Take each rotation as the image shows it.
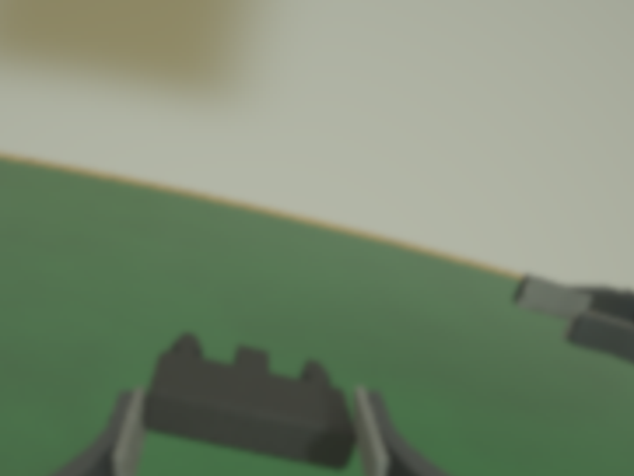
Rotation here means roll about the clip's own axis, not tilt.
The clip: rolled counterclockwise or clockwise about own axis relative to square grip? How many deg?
Clockwise, 13°
